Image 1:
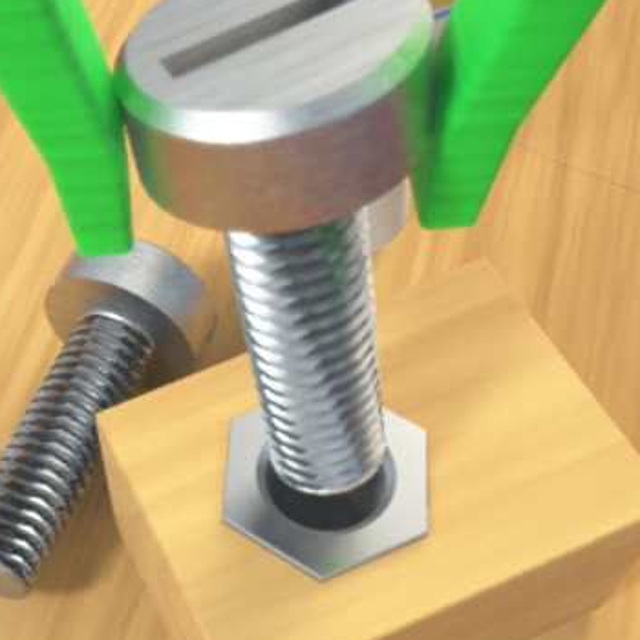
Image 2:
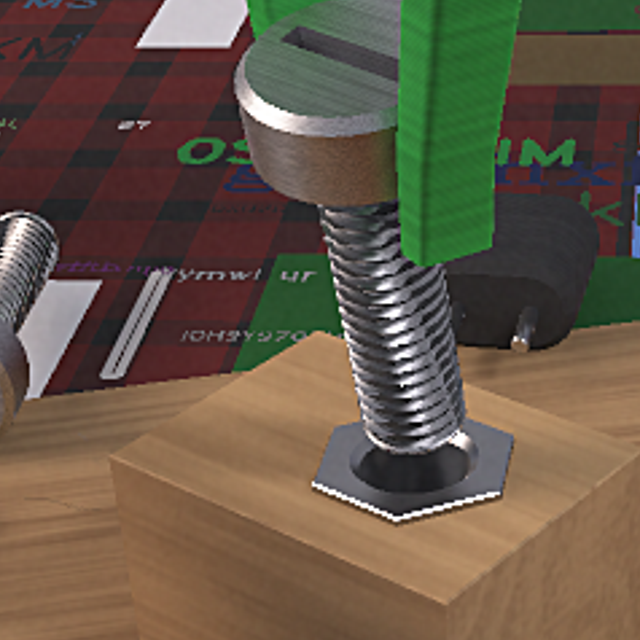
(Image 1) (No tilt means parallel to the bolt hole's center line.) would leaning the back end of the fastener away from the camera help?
no
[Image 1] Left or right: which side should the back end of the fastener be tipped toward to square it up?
Right
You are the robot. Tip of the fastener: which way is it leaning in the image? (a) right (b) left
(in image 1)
a
